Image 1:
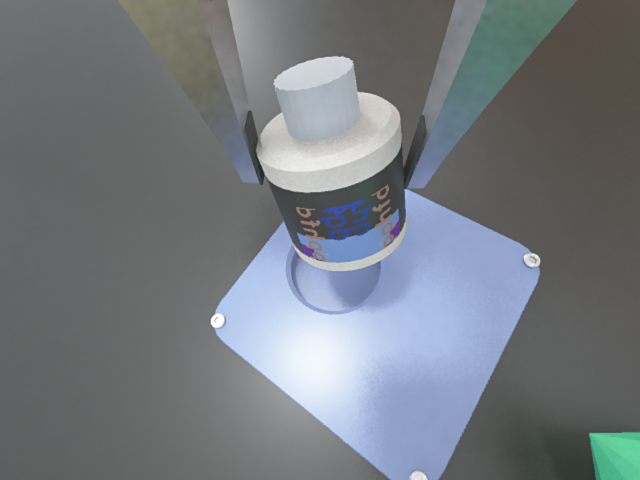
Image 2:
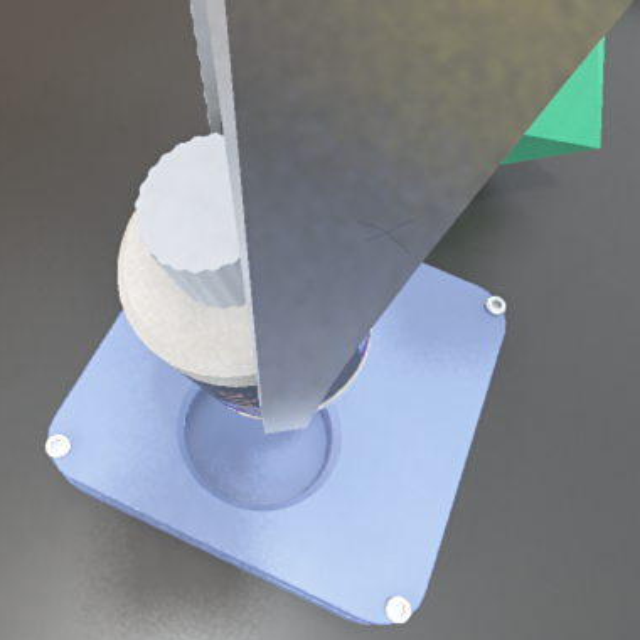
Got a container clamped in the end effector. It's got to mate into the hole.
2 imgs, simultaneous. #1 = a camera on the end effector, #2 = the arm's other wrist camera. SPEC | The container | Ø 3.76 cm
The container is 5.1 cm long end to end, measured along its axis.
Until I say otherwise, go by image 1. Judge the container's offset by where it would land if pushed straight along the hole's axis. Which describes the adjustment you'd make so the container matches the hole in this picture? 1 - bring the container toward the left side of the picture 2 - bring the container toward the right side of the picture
1
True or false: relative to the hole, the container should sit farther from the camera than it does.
True
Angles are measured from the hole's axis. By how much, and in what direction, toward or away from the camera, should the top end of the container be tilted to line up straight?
22° toward the camera
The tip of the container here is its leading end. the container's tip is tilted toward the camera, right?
yes
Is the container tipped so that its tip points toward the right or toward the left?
Its tip points toward the right.
